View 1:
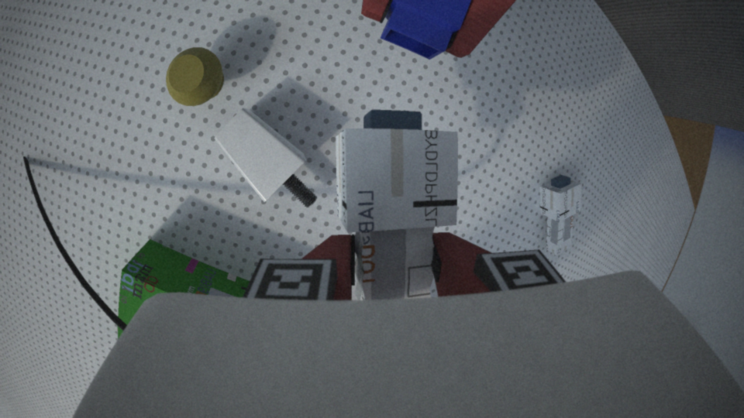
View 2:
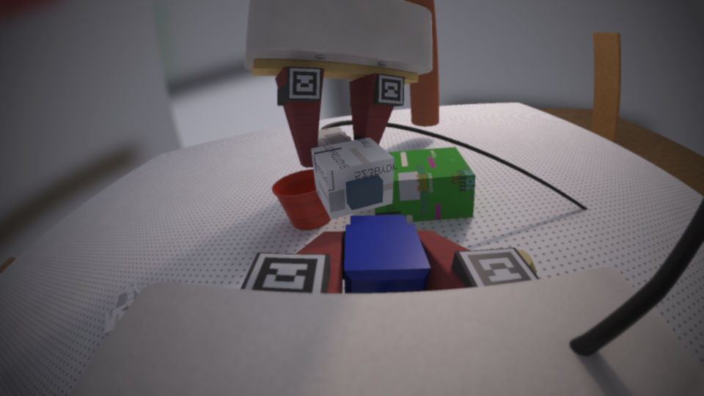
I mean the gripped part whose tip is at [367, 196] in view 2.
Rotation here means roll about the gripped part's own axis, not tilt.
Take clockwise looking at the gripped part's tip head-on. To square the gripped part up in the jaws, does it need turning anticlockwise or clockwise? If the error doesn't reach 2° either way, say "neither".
Clockwise
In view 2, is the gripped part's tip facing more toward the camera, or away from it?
Toward
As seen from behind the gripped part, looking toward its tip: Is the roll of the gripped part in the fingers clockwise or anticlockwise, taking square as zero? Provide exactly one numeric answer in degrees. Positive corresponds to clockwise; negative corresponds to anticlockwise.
10
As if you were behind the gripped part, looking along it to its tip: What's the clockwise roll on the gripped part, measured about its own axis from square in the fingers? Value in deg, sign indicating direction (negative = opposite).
10
